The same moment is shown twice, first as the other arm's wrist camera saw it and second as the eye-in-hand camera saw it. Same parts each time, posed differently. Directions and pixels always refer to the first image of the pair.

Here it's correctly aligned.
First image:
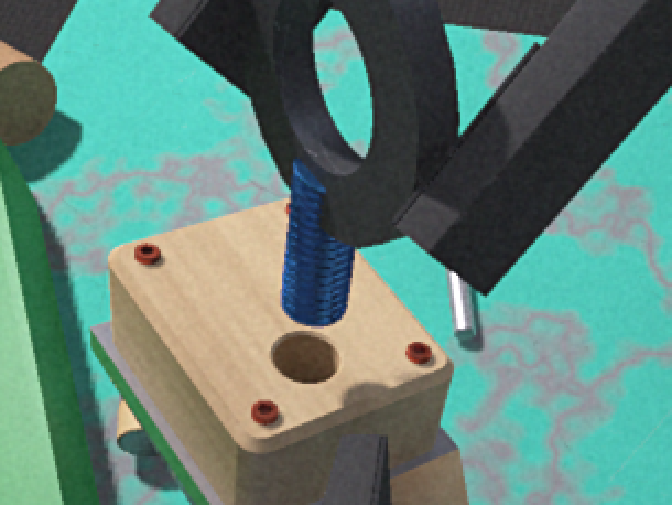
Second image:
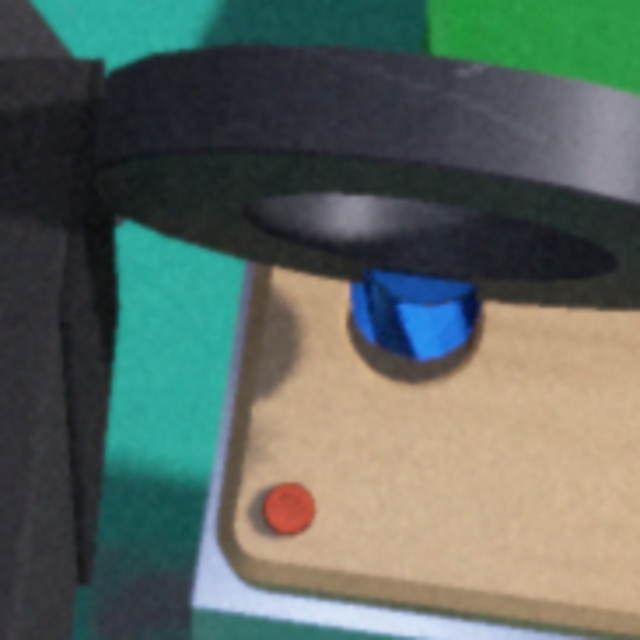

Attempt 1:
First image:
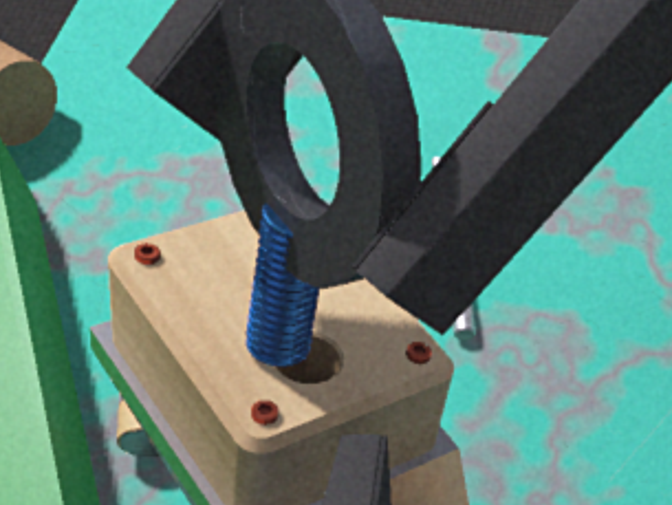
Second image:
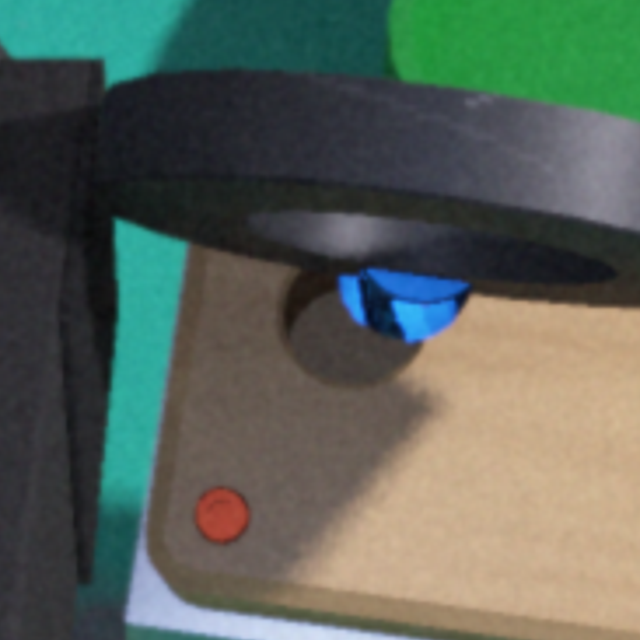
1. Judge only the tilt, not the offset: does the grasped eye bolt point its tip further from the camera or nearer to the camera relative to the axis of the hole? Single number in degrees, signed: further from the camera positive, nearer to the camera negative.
-4

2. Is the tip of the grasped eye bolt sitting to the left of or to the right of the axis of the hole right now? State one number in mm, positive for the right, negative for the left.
-4.7

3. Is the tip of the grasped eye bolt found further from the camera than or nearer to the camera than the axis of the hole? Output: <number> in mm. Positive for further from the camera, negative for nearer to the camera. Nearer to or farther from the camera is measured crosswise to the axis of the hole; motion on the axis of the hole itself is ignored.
1.0
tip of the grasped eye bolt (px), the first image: [277, 346]
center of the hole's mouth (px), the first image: [307, 356]
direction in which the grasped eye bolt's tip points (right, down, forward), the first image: [-0.25, 0.68, 0.69]
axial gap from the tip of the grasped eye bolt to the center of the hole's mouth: 0.5 mm

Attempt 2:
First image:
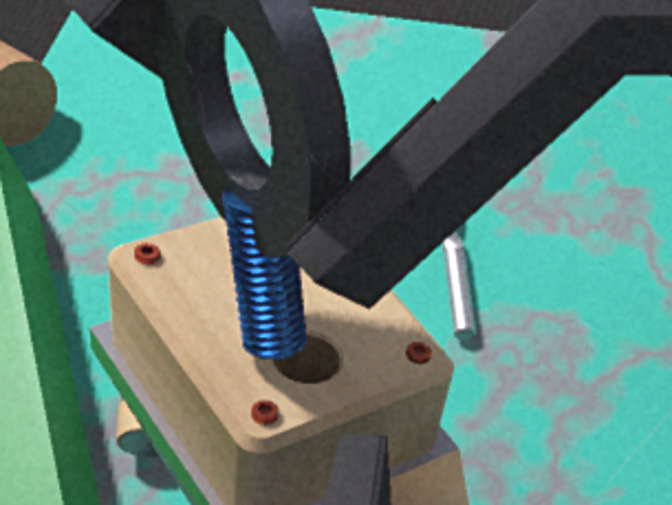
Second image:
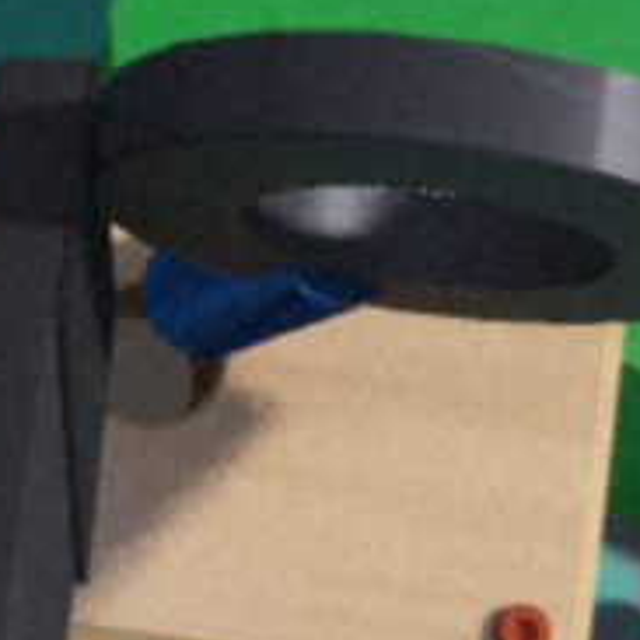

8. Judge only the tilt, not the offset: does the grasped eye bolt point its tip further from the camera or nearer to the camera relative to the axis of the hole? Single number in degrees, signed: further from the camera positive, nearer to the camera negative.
-10

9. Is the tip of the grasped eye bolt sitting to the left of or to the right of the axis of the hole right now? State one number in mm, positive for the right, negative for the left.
-5.1

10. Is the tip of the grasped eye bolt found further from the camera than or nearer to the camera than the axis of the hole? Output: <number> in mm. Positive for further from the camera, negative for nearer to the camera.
-0.3
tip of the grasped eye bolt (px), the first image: [274, 342]
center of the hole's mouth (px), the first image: [307, 356]
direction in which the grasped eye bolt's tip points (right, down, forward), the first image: [-0.04, 0.77, 0.64]
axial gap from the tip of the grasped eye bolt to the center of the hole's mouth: 2.7 mm
